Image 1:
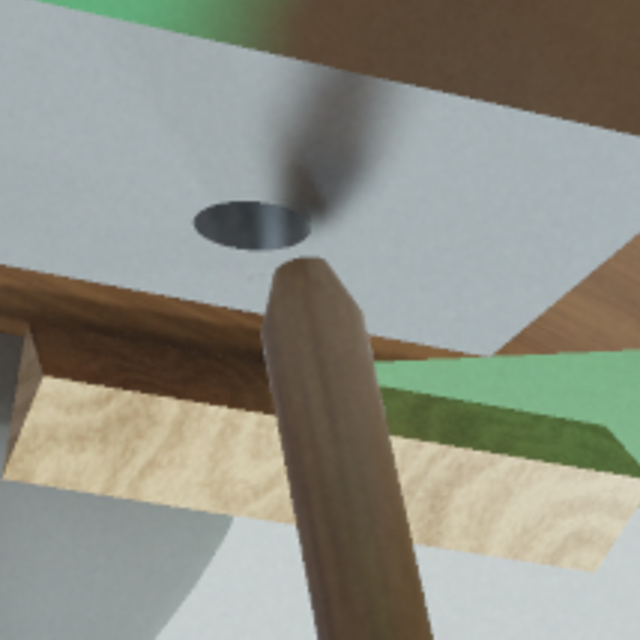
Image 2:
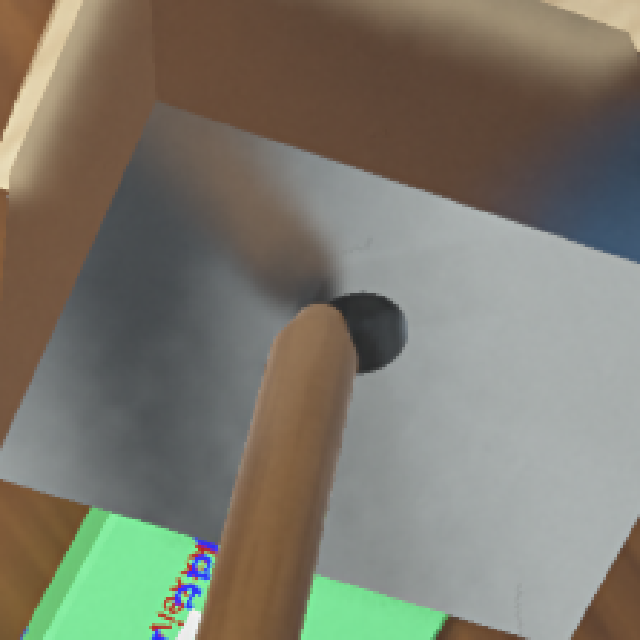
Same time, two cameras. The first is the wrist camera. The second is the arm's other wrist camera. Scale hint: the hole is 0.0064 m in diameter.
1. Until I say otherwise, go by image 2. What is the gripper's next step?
Tilt the gripped pin's tail end 15 deg to the right and 4 deg nearer to the camera, pivoting on its tip. Move the gripped pin 2.3 mm to the right and 2.4 mm further from the camera. Then guide it straight in.
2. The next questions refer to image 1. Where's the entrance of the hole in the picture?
(252,226)
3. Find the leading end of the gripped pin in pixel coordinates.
(301,271)
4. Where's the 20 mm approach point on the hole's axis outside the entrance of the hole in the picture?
(223,594)
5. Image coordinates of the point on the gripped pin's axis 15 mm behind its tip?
(352,526)
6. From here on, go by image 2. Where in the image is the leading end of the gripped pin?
(322,323)
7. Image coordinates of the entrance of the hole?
(359,333)
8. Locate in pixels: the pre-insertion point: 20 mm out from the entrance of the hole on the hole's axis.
(397,532)
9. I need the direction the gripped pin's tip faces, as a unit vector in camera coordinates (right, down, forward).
[0.19, -0.44, 0.88]
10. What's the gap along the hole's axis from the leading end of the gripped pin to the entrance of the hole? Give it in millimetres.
1.7 mm
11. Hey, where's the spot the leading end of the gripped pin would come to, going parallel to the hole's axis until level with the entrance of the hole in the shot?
(319,308)
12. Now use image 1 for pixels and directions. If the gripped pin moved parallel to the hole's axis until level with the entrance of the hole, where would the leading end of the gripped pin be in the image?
(303,243)
